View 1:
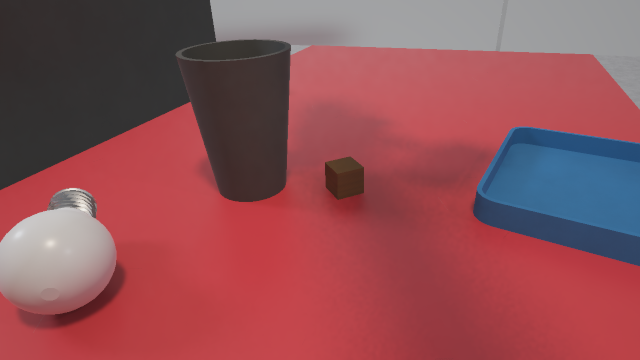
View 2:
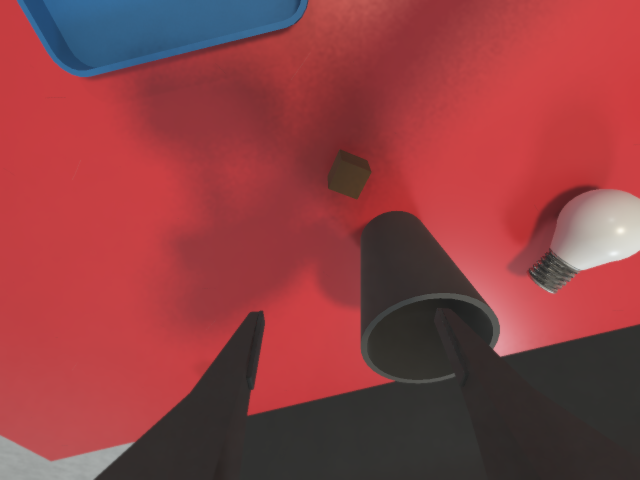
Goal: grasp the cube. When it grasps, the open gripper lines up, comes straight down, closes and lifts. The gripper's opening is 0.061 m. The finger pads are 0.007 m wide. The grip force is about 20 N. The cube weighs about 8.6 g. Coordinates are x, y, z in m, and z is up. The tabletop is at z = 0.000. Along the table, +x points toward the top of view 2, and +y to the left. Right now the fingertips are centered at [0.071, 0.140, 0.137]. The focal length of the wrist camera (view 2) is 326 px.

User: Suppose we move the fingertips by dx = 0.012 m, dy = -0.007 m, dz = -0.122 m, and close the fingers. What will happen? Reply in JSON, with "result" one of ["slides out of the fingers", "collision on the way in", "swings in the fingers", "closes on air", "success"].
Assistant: {"result": "slides out of the fingers"}

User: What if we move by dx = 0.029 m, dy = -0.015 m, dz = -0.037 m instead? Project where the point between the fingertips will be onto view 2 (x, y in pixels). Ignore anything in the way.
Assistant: [382, 195]

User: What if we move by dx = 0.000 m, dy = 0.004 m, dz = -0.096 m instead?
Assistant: [329, 195]

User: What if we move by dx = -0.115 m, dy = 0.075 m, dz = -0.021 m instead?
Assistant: [214, 423]

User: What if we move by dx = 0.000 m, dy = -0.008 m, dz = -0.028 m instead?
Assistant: [363, 266]
